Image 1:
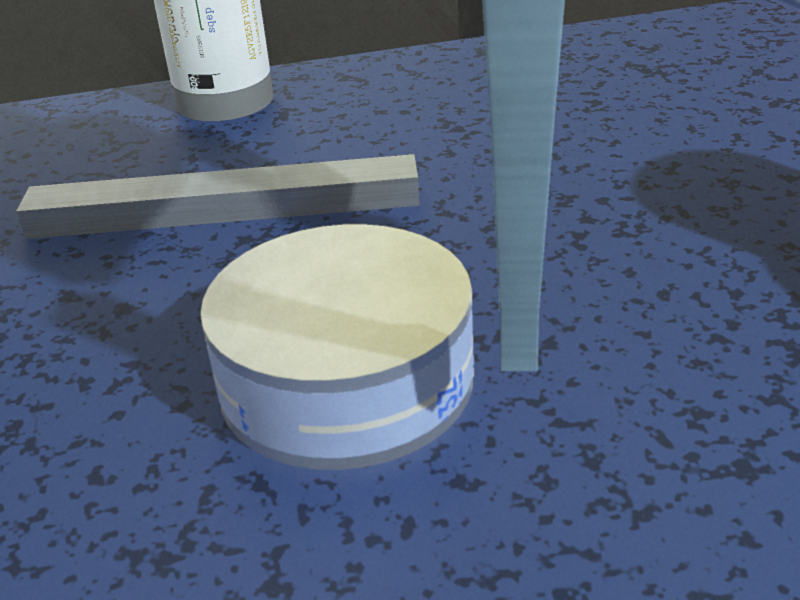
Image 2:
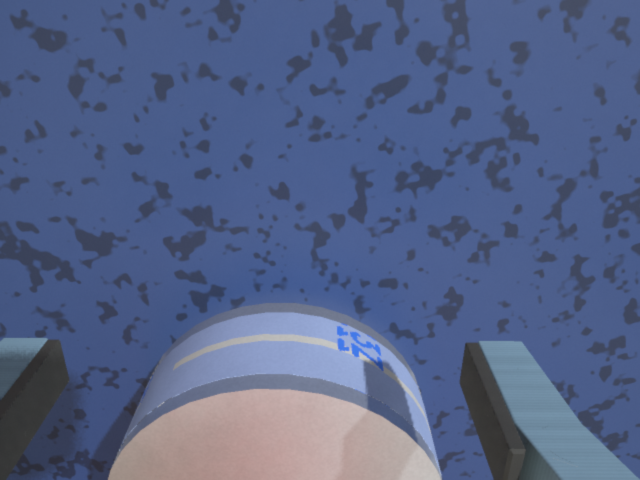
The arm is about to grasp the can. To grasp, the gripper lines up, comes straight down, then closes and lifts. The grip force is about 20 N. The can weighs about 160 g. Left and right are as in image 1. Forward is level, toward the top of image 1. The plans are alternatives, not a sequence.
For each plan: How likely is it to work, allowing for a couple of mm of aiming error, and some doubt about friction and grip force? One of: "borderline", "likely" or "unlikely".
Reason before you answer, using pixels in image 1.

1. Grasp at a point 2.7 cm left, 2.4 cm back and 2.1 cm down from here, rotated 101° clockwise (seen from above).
Open fingertips: (316, 361) and (560, 394)
Their height above the table: 2.3 cm
Way in: a finger hits the can at (300, 338).
Answer: unlikely

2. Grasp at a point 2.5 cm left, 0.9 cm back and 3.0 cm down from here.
Open fingertips: (432, 452) and (447, 299)
Their height above the table: 1.4 cm
Way in: a finger hits the can at (432, 245).
Answer: unlikely
